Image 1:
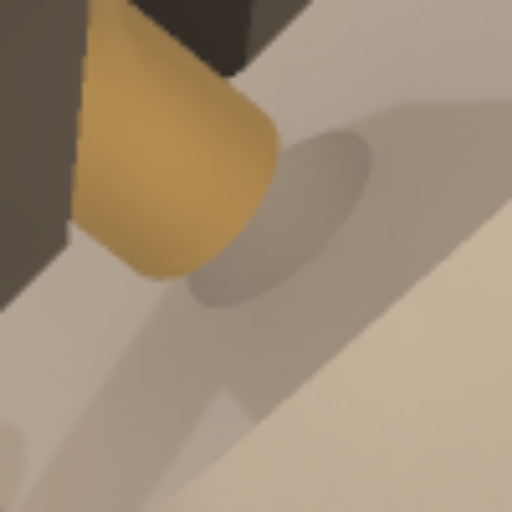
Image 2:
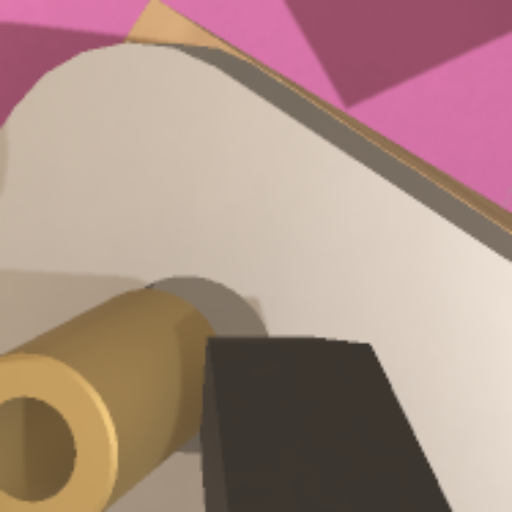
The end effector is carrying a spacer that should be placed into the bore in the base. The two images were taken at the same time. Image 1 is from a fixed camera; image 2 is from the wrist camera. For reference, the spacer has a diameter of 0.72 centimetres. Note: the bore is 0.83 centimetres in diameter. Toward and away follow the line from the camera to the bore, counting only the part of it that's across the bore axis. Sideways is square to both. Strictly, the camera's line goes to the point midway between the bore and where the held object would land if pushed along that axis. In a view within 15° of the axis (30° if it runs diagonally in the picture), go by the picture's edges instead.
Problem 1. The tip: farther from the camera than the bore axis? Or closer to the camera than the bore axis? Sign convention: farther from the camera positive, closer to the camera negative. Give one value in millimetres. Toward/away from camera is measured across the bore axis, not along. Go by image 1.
0

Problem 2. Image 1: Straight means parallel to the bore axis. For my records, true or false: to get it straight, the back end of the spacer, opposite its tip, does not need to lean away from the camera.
False

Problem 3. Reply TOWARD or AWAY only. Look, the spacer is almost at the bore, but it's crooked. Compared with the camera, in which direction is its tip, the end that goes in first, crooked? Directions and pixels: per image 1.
AWAY

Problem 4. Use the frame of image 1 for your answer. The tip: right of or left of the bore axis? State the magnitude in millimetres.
1 mm left
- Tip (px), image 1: [202, 192]
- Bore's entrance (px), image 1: [279, 218]
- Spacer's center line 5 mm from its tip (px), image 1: [107, 117]
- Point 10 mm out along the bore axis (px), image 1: [104, 32]
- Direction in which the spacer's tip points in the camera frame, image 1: [0.61, 0.59, 0.53]
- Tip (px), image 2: [150, 367]
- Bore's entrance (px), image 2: [188, 363]
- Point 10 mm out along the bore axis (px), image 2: [161, 400]
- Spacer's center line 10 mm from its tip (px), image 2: [81, 413]
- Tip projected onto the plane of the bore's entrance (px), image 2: [159, 357]
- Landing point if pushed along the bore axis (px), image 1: [254, 248]

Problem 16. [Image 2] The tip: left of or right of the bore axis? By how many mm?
1 mm left
